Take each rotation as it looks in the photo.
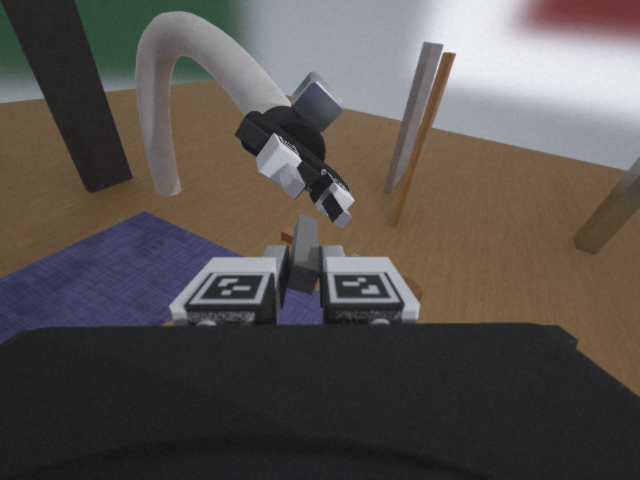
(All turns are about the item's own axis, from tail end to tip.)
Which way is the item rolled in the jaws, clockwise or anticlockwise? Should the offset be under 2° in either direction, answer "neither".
Clockwise
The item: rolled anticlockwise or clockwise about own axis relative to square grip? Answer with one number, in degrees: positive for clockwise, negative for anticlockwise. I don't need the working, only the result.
+19
